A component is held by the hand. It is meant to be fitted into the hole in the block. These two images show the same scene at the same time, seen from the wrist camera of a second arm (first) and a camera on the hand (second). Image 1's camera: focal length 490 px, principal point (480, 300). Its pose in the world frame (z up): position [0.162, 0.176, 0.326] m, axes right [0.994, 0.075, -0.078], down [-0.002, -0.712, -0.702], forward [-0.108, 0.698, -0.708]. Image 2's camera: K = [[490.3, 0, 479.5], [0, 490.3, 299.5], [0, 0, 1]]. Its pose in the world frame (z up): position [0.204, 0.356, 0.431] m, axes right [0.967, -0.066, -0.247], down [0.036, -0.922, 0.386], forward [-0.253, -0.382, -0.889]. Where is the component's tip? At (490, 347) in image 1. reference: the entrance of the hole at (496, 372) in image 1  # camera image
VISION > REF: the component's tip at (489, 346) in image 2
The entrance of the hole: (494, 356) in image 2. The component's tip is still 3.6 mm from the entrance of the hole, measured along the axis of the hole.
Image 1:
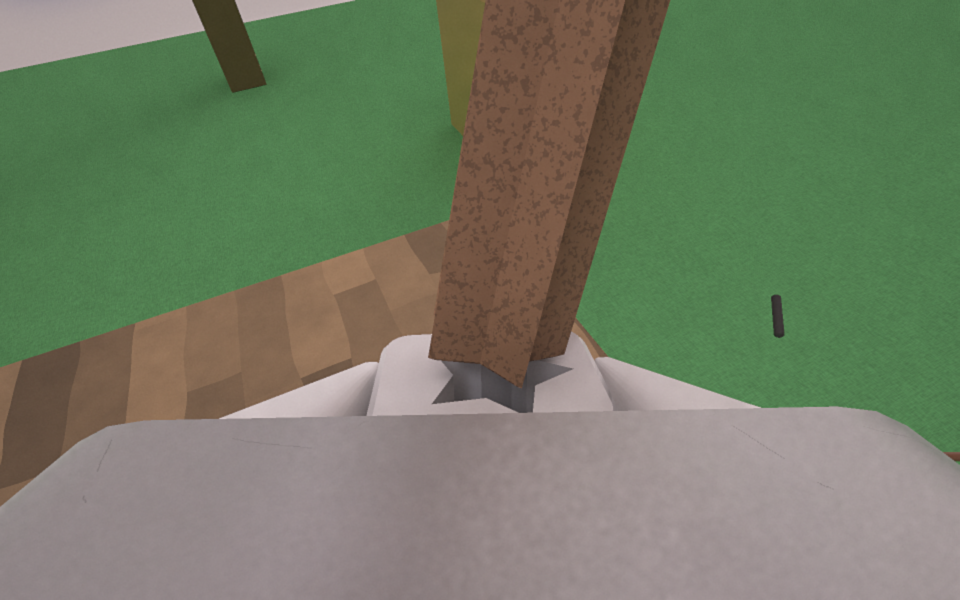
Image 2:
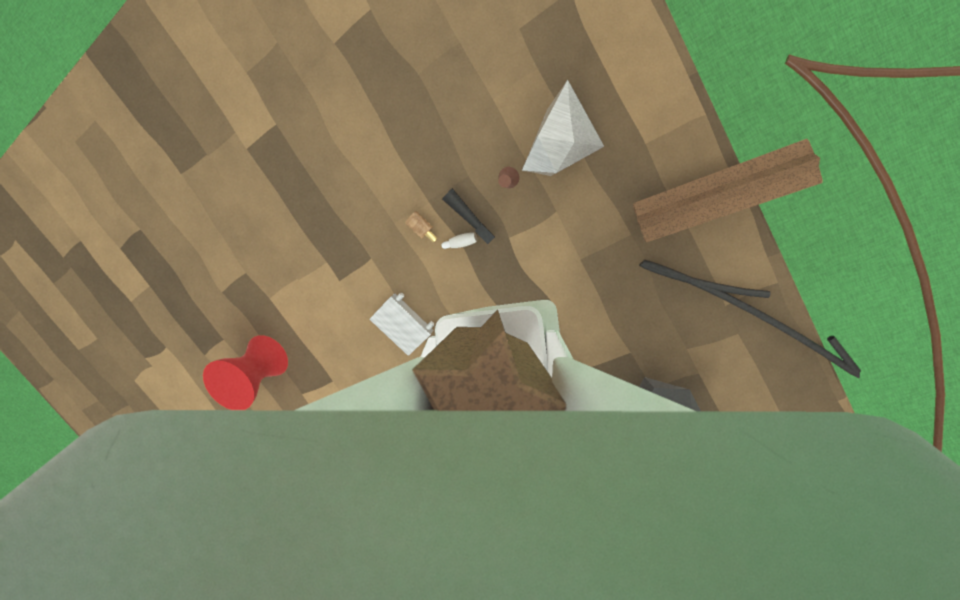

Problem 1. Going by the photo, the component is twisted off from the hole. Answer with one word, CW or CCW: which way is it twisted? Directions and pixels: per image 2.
CW
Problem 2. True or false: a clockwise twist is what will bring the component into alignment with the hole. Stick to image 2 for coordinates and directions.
False
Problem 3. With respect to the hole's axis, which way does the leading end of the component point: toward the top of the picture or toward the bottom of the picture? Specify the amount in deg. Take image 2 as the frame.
down, 1 deg
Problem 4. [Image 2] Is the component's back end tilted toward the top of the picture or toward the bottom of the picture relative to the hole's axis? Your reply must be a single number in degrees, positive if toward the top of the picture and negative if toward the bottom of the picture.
1
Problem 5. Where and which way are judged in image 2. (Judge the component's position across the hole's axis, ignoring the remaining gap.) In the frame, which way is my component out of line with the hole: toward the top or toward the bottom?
top
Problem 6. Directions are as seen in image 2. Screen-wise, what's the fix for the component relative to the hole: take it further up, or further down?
Take it further down on the screen.
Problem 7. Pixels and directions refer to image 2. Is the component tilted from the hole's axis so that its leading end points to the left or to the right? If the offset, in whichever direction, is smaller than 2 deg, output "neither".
left
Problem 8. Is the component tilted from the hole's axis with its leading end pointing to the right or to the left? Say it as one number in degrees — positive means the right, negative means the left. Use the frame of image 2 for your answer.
-12
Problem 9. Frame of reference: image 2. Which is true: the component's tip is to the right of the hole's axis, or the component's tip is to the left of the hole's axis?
left
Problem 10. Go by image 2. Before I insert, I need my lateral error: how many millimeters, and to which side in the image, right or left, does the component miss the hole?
2 mm, left
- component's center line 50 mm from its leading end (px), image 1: (540, 126)
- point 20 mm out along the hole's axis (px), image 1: (495, 292)
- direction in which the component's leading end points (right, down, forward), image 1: [-0.18, 0.90, 0.41]
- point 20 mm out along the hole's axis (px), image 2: (484, 363)
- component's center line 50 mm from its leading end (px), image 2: (488, 361)
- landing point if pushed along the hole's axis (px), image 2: (491, 345)
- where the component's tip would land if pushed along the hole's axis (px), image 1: (490, 360)
